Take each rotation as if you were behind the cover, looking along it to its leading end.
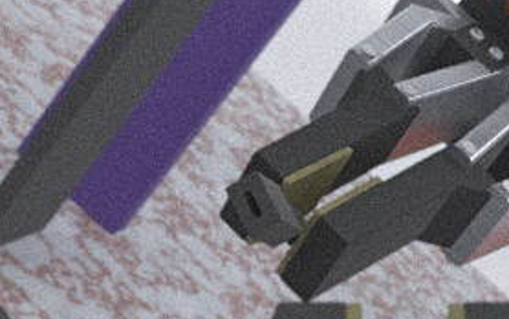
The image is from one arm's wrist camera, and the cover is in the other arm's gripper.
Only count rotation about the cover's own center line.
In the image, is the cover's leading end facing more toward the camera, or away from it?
toward
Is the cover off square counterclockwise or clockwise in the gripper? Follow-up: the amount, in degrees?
counterclockwise, 16°
